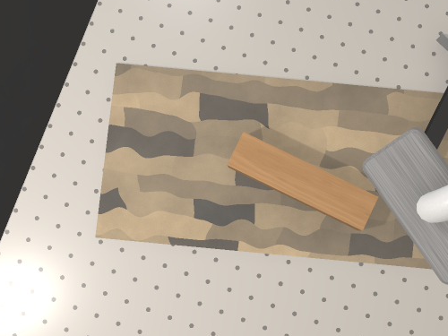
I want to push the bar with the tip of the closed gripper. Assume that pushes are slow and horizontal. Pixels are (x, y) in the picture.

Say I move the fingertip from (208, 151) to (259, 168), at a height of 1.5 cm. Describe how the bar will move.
It slides along with almost no turn.

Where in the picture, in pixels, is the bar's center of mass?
(301, 181)

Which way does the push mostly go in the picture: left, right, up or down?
right
